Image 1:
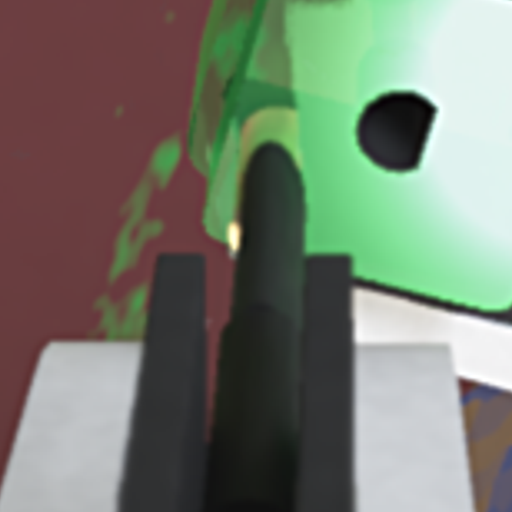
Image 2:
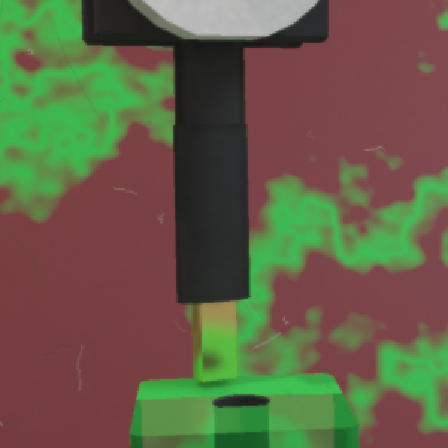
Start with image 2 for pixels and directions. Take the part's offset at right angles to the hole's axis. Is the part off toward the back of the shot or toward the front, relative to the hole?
Toward the back

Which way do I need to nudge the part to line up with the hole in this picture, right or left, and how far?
Right, 2.2 mm

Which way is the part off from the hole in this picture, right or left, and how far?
Left, 2.2 mm

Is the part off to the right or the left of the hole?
It's off to the left.
